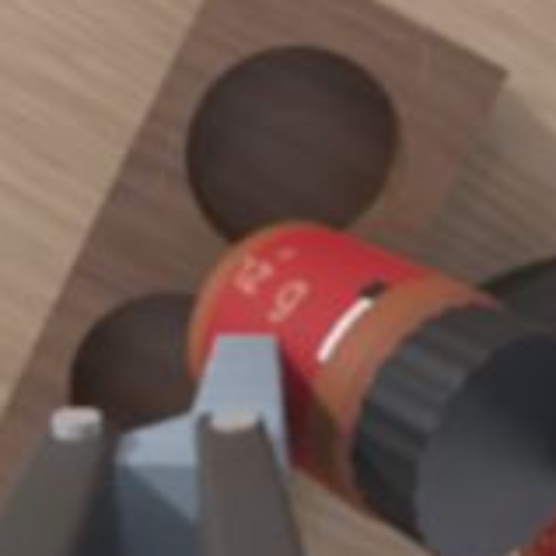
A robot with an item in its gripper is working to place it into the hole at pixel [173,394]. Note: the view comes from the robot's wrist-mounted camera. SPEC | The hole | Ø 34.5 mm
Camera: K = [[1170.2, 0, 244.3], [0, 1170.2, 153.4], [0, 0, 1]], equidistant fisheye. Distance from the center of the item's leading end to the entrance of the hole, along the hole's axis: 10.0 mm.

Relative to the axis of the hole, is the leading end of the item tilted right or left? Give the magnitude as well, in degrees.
32.5° left
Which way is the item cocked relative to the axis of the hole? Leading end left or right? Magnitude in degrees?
32.5° left
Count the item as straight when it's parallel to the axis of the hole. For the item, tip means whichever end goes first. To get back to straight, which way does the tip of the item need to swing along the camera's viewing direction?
Away from the camera
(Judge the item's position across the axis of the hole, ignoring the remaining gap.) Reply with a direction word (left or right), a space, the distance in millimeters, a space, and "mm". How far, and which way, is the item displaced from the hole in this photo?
right 15.1 mm
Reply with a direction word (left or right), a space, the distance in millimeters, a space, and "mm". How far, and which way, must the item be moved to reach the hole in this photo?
left 15.1 mm
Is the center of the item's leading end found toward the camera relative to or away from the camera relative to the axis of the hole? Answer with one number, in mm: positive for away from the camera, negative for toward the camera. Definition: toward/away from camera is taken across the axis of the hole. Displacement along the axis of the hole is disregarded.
-16.1
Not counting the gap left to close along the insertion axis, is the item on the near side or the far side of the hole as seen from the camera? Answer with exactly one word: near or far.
near
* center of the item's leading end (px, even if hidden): [275, 322]
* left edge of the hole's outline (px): [67, 386]
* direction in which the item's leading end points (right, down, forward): [-0.53, -0.20, 0.82]
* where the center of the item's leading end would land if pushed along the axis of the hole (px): [273, 305]
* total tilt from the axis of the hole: 32.7°
